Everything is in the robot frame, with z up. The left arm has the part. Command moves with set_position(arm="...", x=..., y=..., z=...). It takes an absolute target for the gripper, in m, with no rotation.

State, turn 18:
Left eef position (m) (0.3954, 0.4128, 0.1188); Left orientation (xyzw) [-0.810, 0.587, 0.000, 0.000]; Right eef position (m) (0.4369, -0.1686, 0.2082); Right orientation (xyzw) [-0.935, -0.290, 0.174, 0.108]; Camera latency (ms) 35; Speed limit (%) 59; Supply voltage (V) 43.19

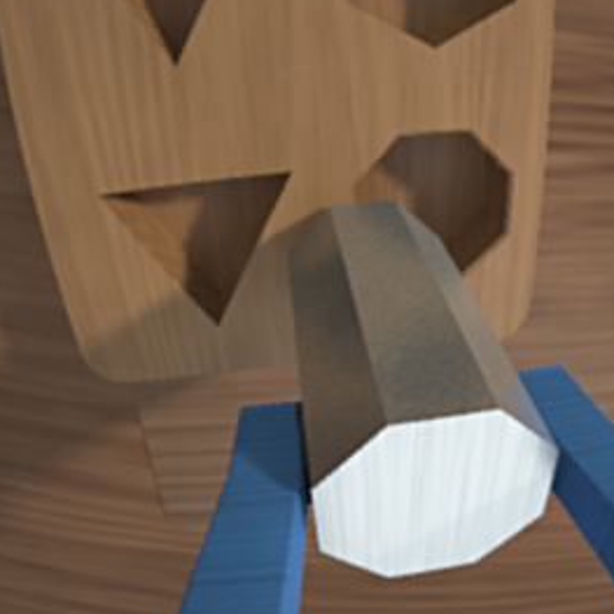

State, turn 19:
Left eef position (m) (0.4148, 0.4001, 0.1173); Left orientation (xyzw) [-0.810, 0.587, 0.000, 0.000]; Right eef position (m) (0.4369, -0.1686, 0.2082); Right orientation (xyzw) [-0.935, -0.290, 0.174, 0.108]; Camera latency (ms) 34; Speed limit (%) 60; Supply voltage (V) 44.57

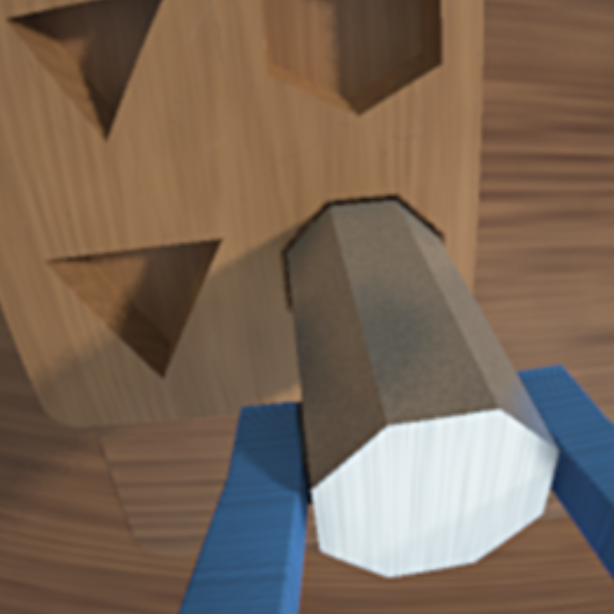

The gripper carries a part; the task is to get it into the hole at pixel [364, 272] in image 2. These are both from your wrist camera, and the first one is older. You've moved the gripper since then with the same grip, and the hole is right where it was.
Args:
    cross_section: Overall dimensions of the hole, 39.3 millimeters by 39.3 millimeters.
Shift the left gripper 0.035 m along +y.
set_position(arm="left", x=0.4148, y=0.4351, z=0.1173)
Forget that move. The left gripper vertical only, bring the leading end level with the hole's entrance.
set_position(arm="left", x=0.4148, y=0.4001, z=0.1171)
